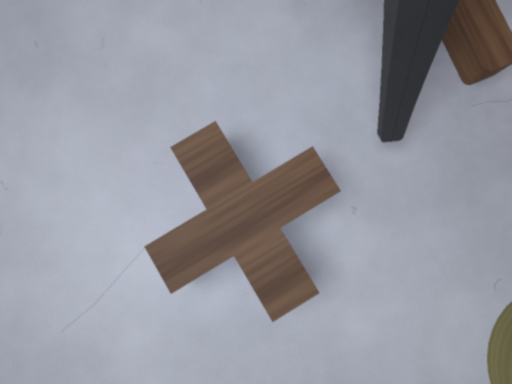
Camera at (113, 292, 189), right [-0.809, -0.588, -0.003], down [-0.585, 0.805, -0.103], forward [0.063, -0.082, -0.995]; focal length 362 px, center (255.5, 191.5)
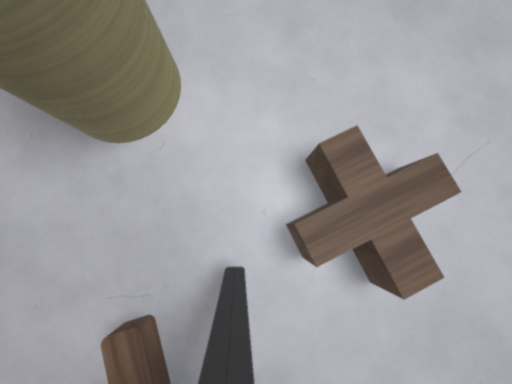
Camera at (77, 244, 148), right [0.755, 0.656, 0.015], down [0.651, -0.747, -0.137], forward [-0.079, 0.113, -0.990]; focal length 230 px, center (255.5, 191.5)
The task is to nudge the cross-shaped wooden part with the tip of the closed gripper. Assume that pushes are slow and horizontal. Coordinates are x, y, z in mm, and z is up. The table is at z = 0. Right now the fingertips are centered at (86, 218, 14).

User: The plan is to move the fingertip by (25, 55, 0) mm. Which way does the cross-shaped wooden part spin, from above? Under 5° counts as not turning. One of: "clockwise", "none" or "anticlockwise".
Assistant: none
